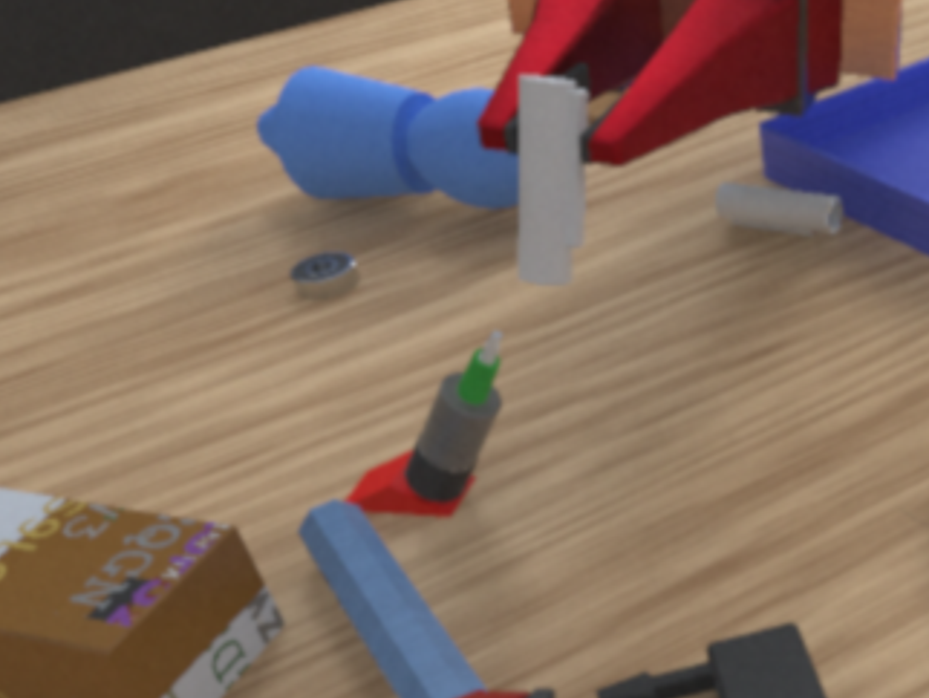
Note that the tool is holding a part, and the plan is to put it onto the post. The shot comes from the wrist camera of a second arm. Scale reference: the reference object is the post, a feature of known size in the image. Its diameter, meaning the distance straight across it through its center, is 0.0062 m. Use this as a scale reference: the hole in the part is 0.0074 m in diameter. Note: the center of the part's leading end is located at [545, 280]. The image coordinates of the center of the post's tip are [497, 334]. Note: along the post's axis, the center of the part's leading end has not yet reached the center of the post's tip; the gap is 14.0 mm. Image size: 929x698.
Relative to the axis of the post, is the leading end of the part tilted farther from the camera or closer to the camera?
Closer
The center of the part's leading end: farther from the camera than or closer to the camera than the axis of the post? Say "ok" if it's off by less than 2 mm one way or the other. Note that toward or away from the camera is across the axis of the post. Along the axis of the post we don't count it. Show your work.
Leading end at [545, 280], post at [497, 334]
Gap along the axis ≈ 14.0 mm
Pushed straight on, it lands at [521, 333]
Its miss has a component of 10.7 px farther from the camera
Scale that way ≈ 3.29 px/mm
Offset = 10.7 / 3.29 = 3.3 mm
Answer: Farther
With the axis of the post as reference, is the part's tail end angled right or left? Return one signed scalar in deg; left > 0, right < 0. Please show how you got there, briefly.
Leading end at [545, 280]
30 mm back along its center line: [547, 110]
If it were straight, that would be at [603, 151]
The difference has a component of 68.7 px left
At about 6.06 px/mm, that's 68.7 / 6.06 = 11.3 mm
Its tail end leans asin(11.3 / 30) = 22° that way, so its leading end points right
Answer: 22
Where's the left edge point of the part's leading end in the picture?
[518, 278]
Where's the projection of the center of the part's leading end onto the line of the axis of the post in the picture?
[520, 280]
